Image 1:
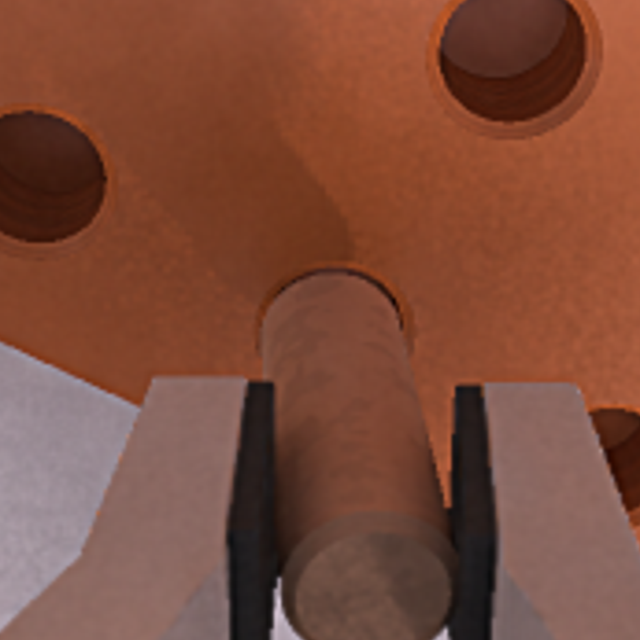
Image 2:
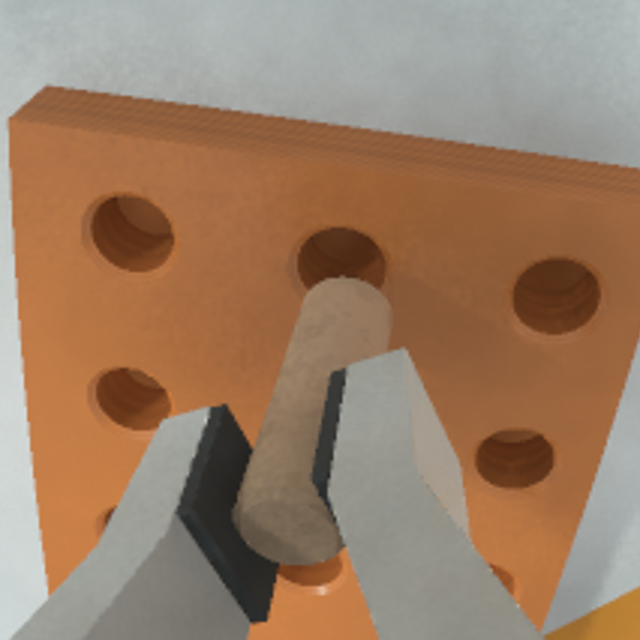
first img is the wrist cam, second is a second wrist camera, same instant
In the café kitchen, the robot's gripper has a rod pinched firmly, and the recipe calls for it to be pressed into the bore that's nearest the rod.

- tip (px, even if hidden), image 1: [330, 332]
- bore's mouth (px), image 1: [334, 333]
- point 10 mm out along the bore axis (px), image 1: [336, 385]
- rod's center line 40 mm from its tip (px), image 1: [370, 580]
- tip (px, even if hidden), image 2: [348, 310]
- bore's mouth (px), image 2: [340, 271]
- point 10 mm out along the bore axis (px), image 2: [331, 307]
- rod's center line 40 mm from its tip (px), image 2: [291, 520]
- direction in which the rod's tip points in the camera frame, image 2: [0.15, -0.46, 0.88]
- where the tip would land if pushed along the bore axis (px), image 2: [353, 288]
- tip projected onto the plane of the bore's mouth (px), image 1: [329, 302]
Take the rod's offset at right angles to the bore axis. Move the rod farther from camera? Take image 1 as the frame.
Yes
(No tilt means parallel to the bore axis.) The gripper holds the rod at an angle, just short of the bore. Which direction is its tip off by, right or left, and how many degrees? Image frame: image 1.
Left, 4 degrees
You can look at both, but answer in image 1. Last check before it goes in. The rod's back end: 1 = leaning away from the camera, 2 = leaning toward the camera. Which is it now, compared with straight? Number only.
2
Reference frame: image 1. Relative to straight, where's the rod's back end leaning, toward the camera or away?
It's leaning toward the camera.
